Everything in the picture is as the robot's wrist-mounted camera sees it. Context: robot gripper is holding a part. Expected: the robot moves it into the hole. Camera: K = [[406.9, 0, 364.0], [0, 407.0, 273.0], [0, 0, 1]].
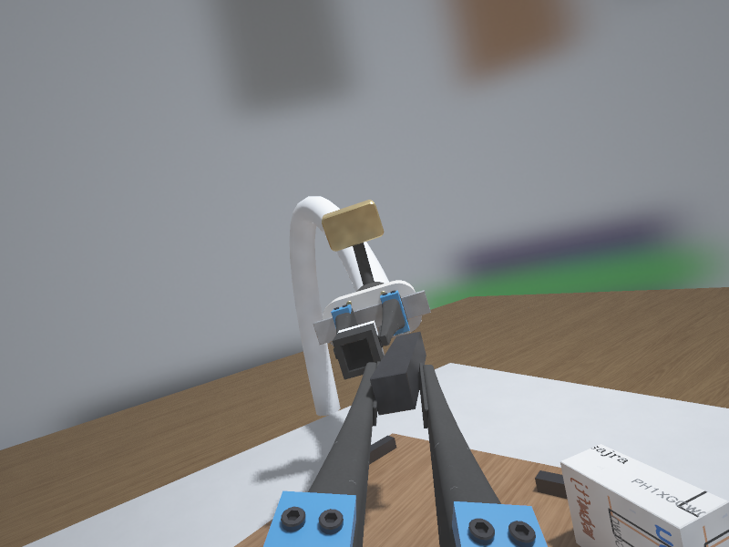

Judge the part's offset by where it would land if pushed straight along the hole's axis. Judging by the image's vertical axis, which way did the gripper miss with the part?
Up

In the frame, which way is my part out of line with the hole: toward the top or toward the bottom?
top

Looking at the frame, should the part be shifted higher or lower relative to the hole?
Lower

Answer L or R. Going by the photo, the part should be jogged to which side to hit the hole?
L

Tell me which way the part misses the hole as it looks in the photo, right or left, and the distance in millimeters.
Right, 32.7 millimeters

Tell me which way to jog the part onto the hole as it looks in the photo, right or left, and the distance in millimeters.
Left, 32.7 millimeters

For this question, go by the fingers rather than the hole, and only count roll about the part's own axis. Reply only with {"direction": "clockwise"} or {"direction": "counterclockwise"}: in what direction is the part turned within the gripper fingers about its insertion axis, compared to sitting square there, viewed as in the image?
{"direction": "counterclockwise"}

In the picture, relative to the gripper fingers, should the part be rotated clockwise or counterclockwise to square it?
It should be rotated clockwise.

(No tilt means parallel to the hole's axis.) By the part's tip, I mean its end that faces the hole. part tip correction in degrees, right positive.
-7

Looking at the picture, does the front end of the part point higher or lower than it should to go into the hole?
lower
